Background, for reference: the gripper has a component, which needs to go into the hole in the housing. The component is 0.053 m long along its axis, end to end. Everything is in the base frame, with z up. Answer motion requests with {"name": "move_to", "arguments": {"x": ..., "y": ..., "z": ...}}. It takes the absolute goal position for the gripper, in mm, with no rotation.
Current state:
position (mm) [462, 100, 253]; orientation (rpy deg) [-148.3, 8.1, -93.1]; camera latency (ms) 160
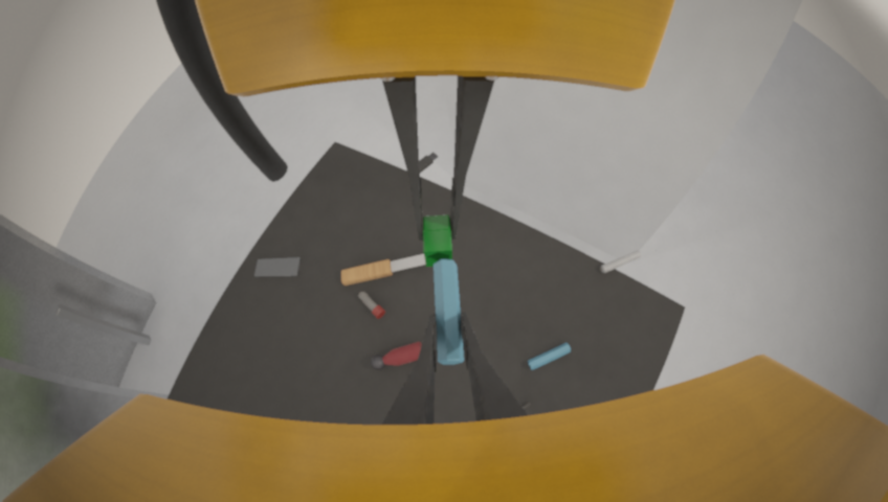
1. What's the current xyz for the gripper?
[462, 100, 253]
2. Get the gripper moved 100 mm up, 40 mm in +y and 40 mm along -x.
{"name": "move_to", "arguments": {"x": 422, "y": 140, "z": 353}}
